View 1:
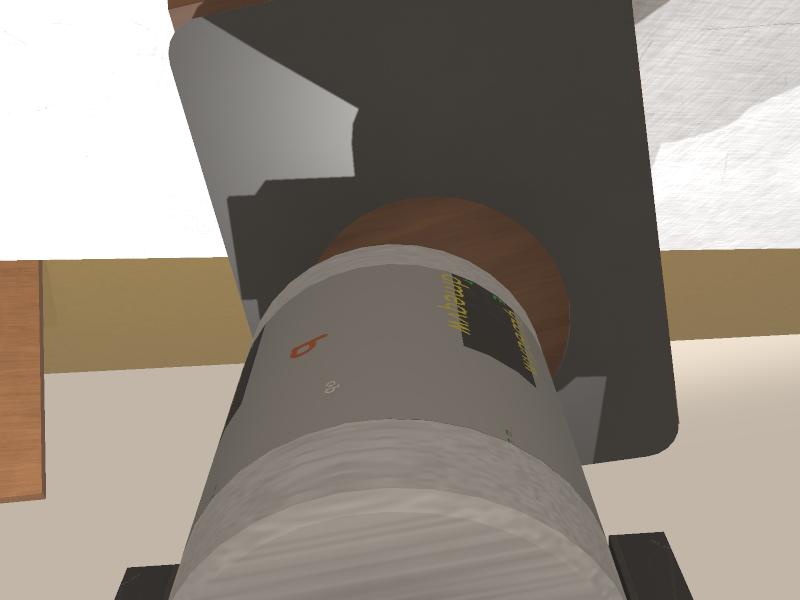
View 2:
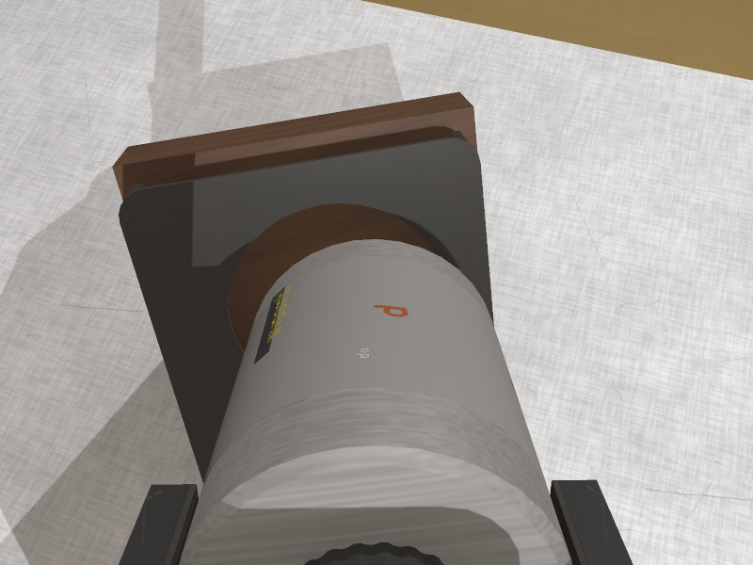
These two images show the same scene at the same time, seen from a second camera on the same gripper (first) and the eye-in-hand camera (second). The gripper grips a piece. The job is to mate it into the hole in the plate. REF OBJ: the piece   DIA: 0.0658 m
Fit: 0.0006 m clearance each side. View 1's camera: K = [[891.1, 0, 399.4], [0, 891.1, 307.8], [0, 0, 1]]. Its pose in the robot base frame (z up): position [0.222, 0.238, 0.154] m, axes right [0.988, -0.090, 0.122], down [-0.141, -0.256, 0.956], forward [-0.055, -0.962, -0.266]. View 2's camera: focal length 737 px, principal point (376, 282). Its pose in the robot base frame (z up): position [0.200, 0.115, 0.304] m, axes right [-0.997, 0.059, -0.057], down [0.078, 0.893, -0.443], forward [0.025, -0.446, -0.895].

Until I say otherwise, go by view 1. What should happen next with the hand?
Swing the piece's rear end 5 degrees to the left, pivoting on its leading end. Shift the piece 8 mm to the right and 2 mm toward the viewer. Then guide it straight in.
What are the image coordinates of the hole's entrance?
(435, 325)
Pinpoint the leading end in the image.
(395, 379)
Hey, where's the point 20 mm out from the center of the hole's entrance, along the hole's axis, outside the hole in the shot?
(431, 361)
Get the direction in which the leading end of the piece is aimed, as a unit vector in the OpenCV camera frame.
[-0.01, -0.41, 0.91]
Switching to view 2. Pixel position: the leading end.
(373, 349)
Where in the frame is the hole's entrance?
(339, 307)
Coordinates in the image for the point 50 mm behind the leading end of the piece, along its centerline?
(374, 466)
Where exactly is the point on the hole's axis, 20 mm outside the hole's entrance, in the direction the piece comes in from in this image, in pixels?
(342, 340)
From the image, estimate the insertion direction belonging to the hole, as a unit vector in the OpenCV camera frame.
[-0.09, -0.43, 0.90]
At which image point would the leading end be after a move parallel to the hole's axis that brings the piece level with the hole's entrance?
(365, 303)
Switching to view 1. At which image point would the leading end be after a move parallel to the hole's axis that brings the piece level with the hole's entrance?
(404, 330)
